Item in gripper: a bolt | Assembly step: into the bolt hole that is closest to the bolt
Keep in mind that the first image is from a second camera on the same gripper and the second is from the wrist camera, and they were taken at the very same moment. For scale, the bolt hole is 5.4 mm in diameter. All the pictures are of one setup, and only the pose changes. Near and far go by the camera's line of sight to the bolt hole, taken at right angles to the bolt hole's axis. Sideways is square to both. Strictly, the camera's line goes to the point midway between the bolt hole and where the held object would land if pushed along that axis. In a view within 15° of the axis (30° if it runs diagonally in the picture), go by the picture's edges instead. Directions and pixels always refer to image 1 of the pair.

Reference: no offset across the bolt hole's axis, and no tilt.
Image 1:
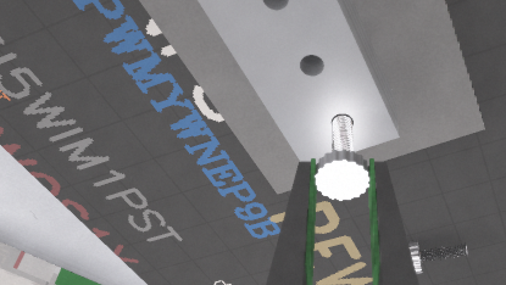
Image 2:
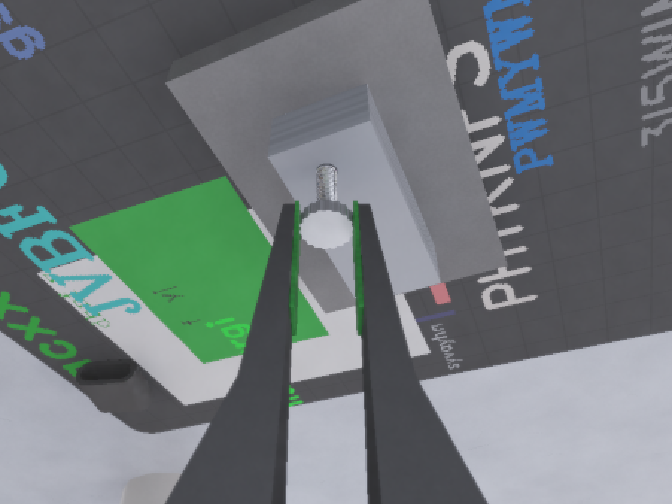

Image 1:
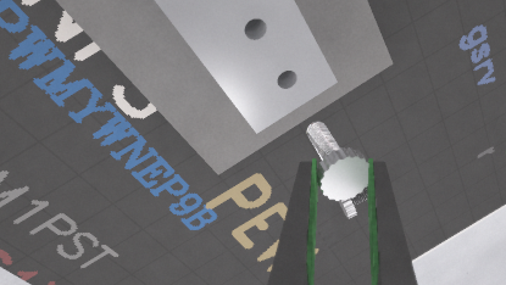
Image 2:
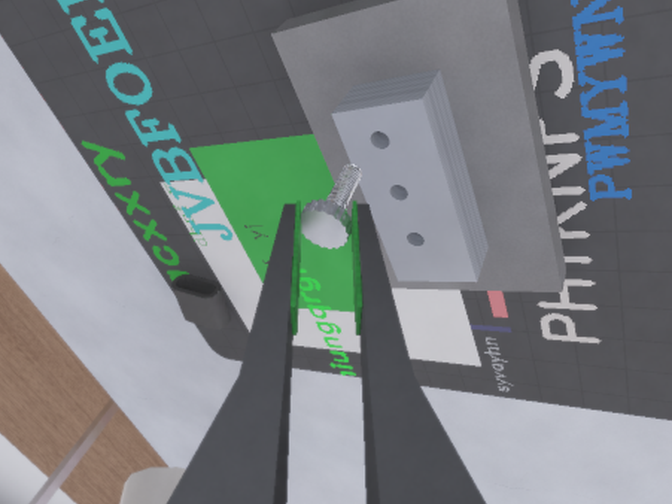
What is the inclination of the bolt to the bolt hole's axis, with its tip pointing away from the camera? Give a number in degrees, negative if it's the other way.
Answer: +5.0
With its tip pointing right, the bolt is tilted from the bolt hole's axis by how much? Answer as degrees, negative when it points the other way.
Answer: +0.2
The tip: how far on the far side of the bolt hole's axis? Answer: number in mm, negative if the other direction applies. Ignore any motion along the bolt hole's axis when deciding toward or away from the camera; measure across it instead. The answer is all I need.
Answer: +3
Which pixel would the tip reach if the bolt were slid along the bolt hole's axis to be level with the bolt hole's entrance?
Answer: (289, 88)

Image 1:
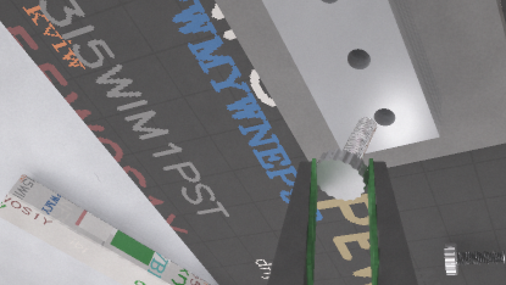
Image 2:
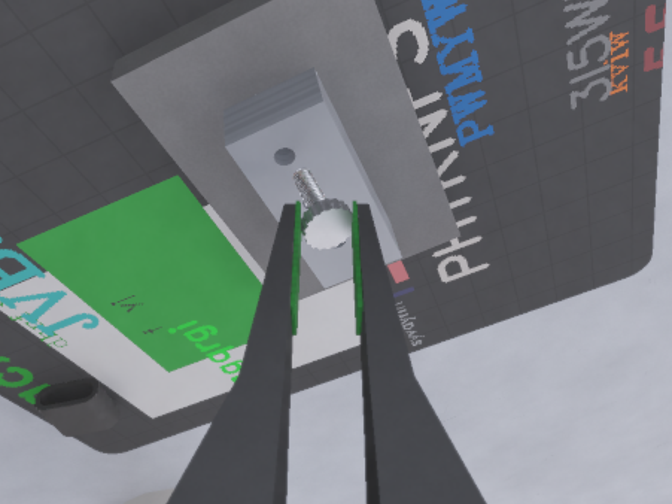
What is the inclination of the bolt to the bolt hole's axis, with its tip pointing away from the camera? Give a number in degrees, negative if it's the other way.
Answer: -1.6
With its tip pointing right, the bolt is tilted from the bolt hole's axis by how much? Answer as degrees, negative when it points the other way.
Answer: +10.7
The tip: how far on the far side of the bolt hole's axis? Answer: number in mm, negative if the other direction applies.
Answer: -1
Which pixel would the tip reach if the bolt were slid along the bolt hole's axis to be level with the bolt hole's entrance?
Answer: (370, 110)
